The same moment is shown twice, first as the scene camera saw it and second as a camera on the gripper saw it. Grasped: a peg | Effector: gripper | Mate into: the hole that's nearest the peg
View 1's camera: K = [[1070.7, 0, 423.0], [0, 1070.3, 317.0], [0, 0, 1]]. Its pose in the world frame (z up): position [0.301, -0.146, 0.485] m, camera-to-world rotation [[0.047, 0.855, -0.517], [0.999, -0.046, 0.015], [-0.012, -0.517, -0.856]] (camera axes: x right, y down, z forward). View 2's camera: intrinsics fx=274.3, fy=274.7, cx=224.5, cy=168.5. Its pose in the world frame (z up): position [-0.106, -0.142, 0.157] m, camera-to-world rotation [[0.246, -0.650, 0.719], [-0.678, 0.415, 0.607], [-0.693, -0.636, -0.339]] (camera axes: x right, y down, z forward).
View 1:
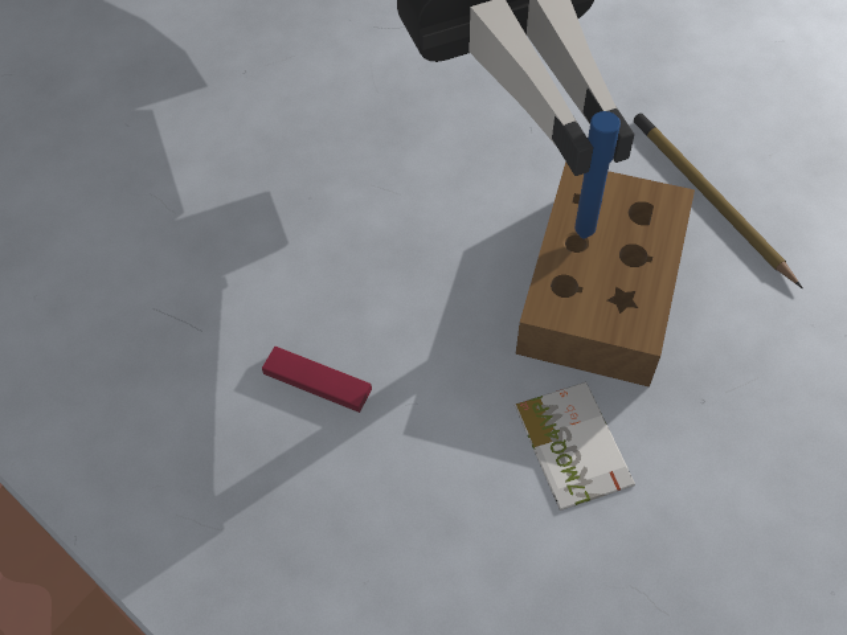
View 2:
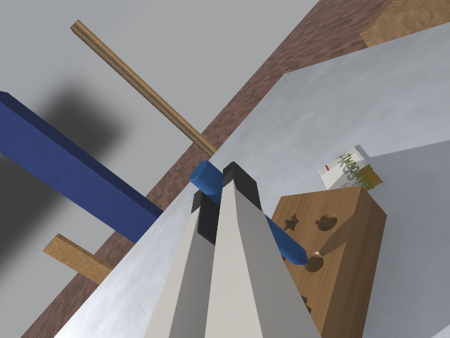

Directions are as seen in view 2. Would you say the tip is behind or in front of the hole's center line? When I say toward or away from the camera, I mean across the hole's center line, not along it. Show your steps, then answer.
View 2: tip at x=304, y=261, hole at x=314, y=261
View 1: tip at x=583, y=235, hole at x=576, y=242
Let g be the gap along the axis, d the offset away from view 2's camera, and s the offset downward in view 2
s ≈ 3.6 mm
In view 2 it looks 3.8 mm out along the axis: 0.71 g + 0.71 d - 0.01 s = 3.8
In view 1 it looks 4.2 mm out along the axis: 0.58 g - 0.42 d + 0.69 s = 4.2
Solving: g = 4.0 mm, d = 1.4 mm
So: behind
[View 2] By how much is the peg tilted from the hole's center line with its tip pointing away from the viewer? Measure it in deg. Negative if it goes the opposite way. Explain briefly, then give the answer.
Tip at x=304, y=261
50 mm back along its center line: x=247, y=212
If it were straight, that would be at x=247, y=211
The difference has a component of 0.5 px toward the viewer
At about 0.95 px/mm, that's 0.5 / 0.95 = 0.5 mm
Its tail end leans asin(0.5 / 50) = 1° that way, so its tip points away from the viewer
So: 1
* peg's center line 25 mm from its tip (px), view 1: x=589, y=205
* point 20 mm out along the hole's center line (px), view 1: x=580, y=219
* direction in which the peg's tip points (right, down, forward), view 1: [0.01, 0.53, 0.85]
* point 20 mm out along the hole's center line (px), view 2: x=293, y=243
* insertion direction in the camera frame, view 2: [0.69, 0.64, 0.34]
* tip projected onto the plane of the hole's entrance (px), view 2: x=308, y=265
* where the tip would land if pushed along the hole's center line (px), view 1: x=582, y=240
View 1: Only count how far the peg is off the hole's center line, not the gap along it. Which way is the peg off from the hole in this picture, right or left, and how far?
Right, 3.2 mm
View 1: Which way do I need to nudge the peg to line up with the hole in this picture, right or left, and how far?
Left, 3.2 mm
